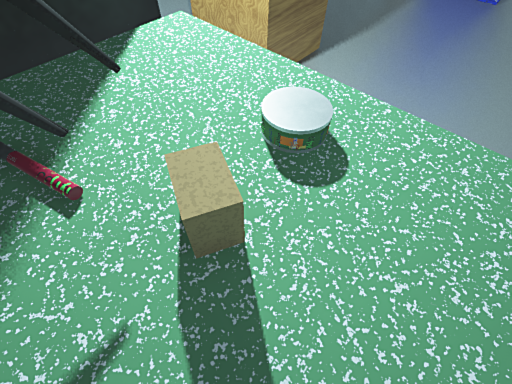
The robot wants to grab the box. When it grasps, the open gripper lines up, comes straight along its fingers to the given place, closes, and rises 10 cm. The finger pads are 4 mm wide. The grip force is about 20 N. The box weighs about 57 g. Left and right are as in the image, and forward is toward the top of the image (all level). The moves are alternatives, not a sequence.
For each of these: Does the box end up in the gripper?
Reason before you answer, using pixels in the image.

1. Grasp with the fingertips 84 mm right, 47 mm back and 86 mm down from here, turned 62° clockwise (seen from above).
Open fingertips: (166, 220) and (248, 198)
Their height above the table: 23 mm
Way in: clear.
The fingers overlap it by 53 mm from their tips.
Width at the pads: 48 mm
Once gripped, the pads press on it head-on.
Weight: about 57 g
Center of mass: (206, 200)
The pads can hold that.
Answer: Yes

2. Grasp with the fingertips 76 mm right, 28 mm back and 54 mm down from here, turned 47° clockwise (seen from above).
Open fingertips: (156, 190) and (235, 153)
Their height above the table: 55 mm
Way in: clear.
The fingers overlap it by 21 mm from their tips.
Width at the pads: 51 mm
Once gripped, the pads press on it about 5° from head-on.
Weight: about 57 g
Center of mass: (206, 200)
The pads can hold that.
Answer: Yes

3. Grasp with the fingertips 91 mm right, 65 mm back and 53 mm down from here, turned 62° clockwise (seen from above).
Open fingertips: (161, 218) and (256, 193)
Their height above the table: 56 mm
Way in: clear.
The fingers overlap it by 20 mm from their tips.
Width at the pads: 48 mm
Once gripped, the pads press on it head-on.
Weight: about 57 g
Center of mass: (206, 200)
The pads can hold that.
Answer: Yes

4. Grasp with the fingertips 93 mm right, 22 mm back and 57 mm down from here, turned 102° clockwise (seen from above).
Open fingertips: (180, 156) and (257, 181)
Their height above the table: 52 mm
Way in: clear.
The fingers overlap it by 23 mm from their tips.
They meet a corner or a slope.
That's too steep for friction to hold.
Answer: No

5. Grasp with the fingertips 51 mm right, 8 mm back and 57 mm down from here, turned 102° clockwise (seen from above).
Open fingertips: (139, 146) and (212, 169)
Their height above the table: 51 mm
Way in: a finger hits the box at (218, 145).
Answer: No

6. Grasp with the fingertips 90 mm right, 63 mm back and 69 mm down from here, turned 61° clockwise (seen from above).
Open fingertips: (165, 227) and (254, 202)
Their height above the table: 40 mm
Way in: clear.
The fingers overlap it by 45 mm from their tips.
Width at the pads: 48 mm
Once gripped, the pads press on it head-on.
Weight: about 57 g
Center of mass: (206, 200)
The pads can hold that.
Answer: Yes
